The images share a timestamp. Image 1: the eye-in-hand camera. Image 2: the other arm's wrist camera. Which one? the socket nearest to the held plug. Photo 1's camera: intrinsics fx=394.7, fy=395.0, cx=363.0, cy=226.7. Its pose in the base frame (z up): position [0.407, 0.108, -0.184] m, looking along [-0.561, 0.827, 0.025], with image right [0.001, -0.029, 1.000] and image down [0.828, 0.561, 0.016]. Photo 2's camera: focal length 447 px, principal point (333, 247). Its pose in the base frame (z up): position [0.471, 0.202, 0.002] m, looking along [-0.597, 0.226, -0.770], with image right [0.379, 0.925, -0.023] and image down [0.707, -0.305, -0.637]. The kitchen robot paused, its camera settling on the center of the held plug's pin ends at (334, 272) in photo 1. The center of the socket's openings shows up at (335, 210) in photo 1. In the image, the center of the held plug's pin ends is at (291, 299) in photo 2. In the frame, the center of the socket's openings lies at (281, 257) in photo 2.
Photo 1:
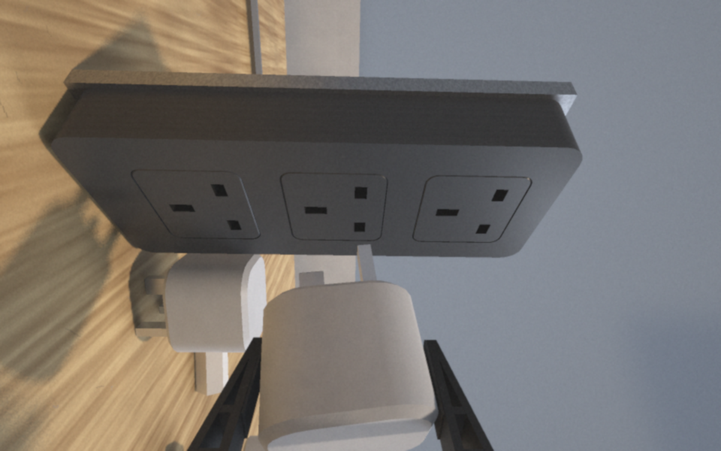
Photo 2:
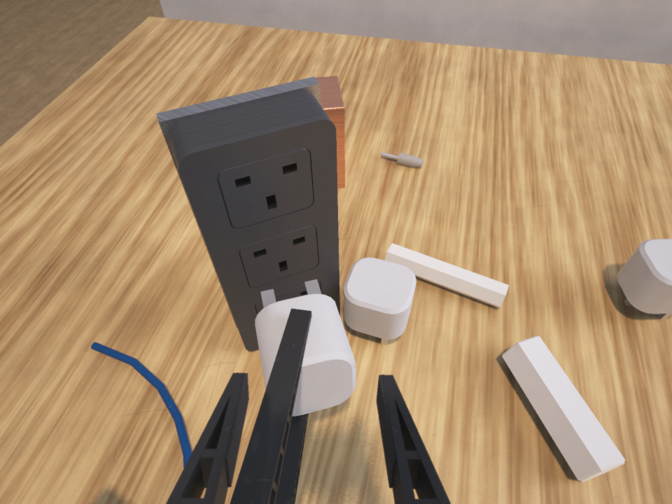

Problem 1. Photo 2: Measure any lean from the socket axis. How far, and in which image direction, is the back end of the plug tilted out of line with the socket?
6° to the left
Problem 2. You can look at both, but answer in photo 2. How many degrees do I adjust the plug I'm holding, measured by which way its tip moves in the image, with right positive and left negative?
-6°
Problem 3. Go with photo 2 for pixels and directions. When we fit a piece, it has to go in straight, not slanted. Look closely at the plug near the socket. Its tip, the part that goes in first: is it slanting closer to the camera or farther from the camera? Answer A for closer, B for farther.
B
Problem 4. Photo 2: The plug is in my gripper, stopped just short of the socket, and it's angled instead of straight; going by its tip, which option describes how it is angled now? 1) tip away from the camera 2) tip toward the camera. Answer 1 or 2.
1
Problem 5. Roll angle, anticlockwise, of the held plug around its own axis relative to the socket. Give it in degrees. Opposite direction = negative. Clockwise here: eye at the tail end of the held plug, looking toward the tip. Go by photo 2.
-1
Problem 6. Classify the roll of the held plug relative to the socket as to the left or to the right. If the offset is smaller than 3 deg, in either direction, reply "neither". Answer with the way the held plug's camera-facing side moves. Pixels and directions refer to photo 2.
neither
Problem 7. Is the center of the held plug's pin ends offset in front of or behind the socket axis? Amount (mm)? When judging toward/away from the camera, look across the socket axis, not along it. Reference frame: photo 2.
In front, 1.3 mm
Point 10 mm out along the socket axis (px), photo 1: (334, 232)
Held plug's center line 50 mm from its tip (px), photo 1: (350, 435)
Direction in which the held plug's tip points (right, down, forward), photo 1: [-0.13, -0.74, 0.66]
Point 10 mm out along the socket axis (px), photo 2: (287, 271)
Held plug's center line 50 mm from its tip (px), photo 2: (312, 385)
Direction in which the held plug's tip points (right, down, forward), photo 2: [-0.25, -0.66, 0.71]
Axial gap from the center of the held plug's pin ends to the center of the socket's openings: 28.7 mm
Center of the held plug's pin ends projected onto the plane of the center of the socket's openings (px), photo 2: (274, 259)
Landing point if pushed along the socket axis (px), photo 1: (337, 204)
